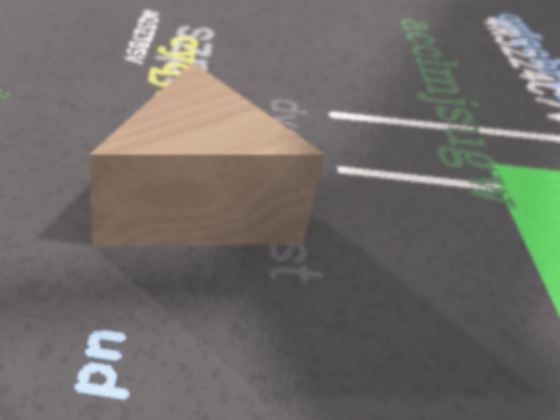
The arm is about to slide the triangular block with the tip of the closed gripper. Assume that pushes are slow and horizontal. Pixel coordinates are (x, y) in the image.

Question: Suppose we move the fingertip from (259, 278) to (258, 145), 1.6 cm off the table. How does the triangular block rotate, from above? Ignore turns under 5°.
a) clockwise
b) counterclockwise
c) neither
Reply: b
